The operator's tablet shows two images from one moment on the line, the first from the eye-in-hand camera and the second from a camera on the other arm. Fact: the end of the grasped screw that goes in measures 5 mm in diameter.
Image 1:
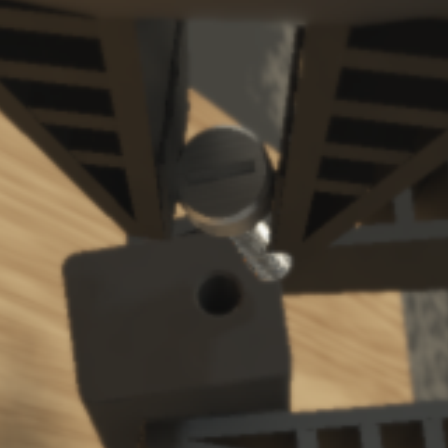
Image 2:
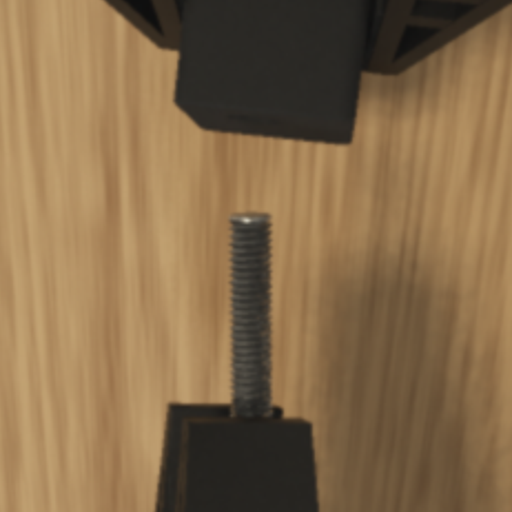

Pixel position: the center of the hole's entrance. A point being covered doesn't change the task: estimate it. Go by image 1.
(218, 294)
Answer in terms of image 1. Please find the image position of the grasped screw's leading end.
(270, 261)
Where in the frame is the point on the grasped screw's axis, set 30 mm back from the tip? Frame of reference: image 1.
(221, 174)
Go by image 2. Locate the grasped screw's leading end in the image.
(250, 214)
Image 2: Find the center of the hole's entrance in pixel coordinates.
(253, 119)
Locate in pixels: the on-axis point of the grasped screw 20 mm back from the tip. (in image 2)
(251, 389)
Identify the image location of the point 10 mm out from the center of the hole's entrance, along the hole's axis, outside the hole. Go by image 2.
(243, 205)
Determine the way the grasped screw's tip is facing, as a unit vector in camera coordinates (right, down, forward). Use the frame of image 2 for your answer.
[-0.01, -0.98, -0.21]
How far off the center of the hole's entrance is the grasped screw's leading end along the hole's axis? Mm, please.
11.1 mm
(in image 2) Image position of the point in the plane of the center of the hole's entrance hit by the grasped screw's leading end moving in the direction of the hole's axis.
(262, 113)
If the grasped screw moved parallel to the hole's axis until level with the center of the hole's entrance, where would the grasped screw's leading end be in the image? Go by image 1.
(270, 297)
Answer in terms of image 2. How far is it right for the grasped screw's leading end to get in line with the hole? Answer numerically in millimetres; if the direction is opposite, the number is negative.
-0.9
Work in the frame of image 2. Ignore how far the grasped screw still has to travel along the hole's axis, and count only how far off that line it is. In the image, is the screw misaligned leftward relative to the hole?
No
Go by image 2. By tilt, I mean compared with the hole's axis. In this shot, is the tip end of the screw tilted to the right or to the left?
It's tilted to the left.
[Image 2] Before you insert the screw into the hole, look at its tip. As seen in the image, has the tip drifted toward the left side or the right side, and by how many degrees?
The left side, 7.0 degrees
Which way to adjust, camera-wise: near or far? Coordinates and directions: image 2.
Far.
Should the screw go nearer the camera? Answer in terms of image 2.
No
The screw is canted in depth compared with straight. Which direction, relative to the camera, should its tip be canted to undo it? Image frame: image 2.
Away from the camera
